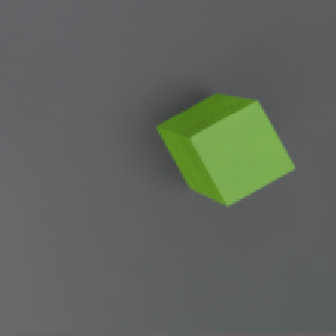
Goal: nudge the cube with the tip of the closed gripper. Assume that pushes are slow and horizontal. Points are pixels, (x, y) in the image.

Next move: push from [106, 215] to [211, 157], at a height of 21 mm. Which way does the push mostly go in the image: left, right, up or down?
right

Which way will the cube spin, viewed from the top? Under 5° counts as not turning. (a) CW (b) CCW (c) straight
c
